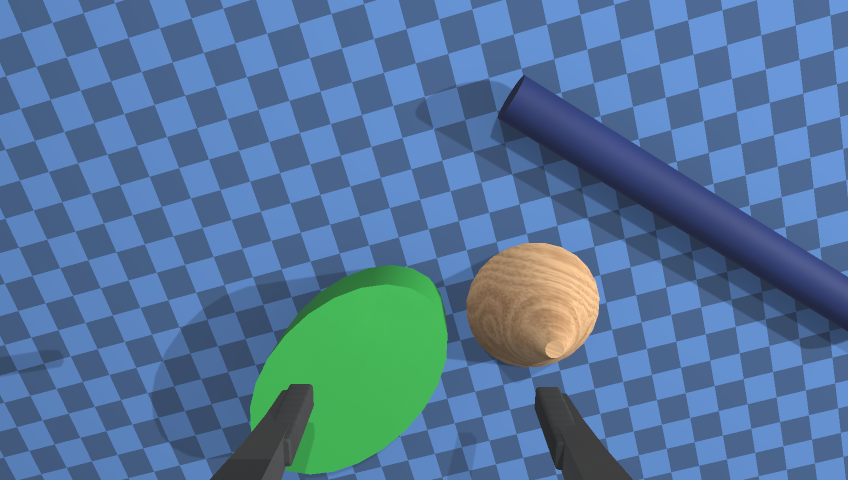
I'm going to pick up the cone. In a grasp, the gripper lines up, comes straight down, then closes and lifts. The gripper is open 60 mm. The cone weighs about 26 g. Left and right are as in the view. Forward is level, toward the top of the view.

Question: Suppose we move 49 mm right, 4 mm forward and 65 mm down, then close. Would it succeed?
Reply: No.

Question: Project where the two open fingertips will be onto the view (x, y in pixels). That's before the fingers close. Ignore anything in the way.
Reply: [474, 300] and [630, 301]

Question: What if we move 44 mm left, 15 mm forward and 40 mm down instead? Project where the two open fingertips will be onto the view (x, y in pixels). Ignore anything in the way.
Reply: [204, 292] and [383, 294]

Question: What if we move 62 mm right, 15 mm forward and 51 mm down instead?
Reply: [515, 283] and [684, 285]
